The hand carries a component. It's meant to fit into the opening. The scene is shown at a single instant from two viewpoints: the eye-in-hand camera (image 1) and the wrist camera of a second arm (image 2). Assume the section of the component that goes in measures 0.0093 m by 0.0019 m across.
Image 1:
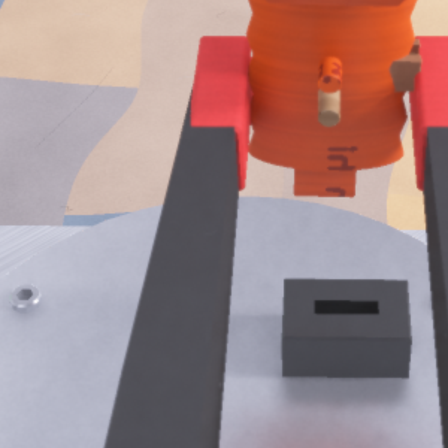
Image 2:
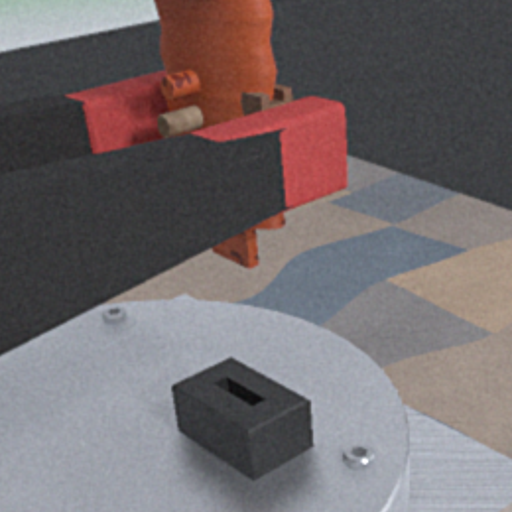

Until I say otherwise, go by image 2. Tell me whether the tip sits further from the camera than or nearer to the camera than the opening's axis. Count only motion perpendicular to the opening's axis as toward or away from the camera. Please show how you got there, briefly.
Image 2: tip at (235, 259), opening at (239, 391)
Image 1: tip at (324, 192), opening at (346, 307)
Let g be the gap along the axis, d the offset away from image 2's camera, and s the offset to the right in image 2
s ≈ 1.7 mm
In image 2 it looks 20.4 mm out along the axis: 0.85 g + 0.53 d = 20.4
In image 1 it looks -4.0 mm across the axis (right is positive): -0.83 d + 0.55 s = -4.0
Solving: g = 20.3 mm, d = 5.9 mm
Final answer: Further

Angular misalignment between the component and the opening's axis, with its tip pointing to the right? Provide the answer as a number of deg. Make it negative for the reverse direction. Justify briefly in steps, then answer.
Tip at (235, 259)
30 mm back along its center line: (215, 55)
If it were straight, that would be at (213, 55)
The difference has a component of 2.2 px to the right
At about 7.35 px/mm, that's 2.2 / 7.35 = 0.3 mm
Its top leans asin(0.3 / 30) = 1° that way, so its tip points to the left
Final answer: -1
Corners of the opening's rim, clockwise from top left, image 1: (314, 300), (378, 300), (379, 314), (314, 313)
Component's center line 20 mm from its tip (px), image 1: (328, 89)
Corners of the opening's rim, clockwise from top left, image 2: (212, 383), (226, 376), (266, 399), (252, 406)
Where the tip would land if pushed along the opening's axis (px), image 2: (247, 371)
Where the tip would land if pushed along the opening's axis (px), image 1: (322, 284)

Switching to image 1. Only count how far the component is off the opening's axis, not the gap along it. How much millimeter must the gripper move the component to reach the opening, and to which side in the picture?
3.9 mm to the right
